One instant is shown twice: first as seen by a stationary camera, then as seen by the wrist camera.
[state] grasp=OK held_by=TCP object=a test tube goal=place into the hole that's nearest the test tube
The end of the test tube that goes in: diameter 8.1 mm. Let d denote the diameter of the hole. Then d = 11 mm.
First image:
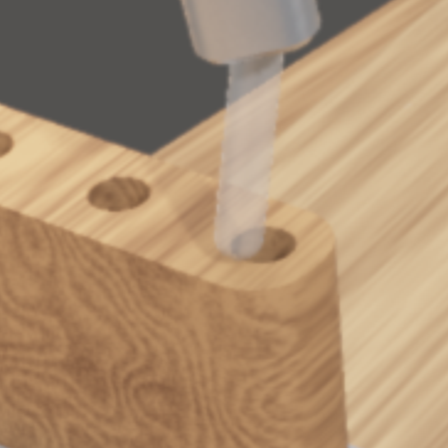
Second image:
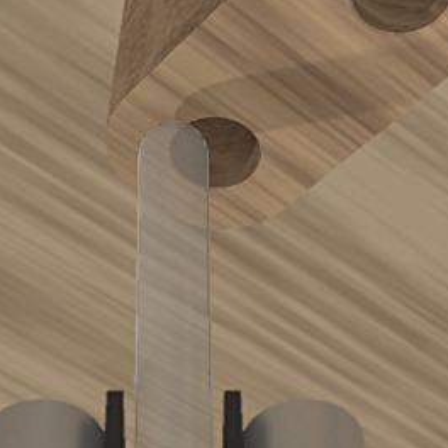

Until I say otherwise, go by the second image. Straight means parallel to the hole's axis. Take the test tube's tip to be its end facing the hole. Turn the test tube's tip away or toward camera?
away

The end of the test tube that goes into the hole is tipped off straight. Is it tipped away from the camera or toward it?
toward

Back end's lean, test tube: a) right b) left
a

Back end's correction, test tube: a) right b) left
b

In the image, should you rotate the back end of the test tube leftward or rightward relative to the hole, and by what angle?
Leftward, 4°

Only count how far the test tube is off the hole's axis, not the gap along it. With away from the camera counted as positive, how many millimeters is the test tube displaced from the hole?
-4.4 mm

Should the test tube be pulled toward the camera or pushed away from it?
pushed

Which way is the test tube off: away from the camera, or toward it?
toward

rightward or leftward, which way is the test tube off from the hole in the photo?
leftward
